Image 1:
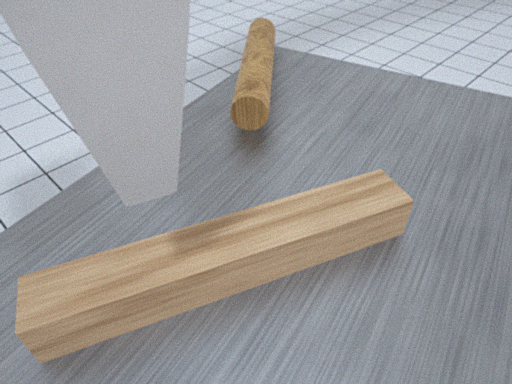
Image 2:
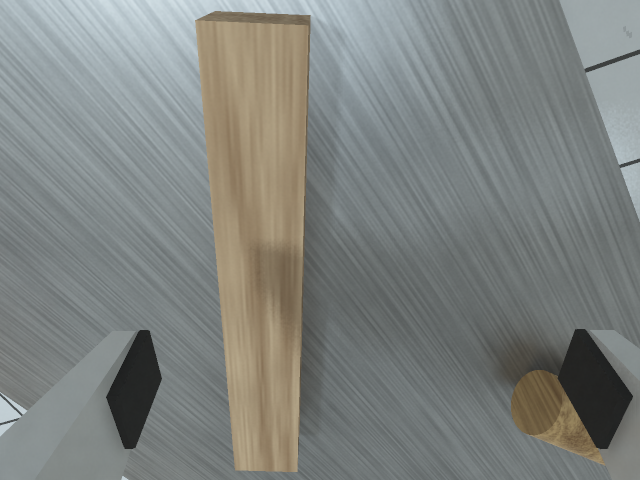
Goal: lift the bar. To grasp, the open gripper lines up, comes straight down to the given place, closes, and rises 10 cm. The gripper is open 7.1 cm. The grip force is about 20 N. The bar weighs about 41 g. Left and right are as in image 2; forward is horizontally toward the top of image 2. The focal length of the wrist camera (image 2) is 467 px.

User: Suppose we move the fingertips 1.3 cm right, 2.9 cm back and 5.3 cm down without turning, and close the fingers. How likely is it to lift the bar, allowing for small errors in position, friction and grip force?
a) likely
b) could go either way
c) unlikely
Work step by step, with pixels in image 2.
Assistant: Open fingertips: [268, 299] and [503, 298]
Their height above the table: 1.0 cm
Way in: a finger hits the bar at [258, 304].
Answer: c

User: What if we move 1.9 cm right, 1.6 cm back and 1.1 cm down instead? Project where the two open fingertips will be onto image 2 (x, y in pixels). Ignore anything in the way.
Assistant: [273, 374] and [610, 374]
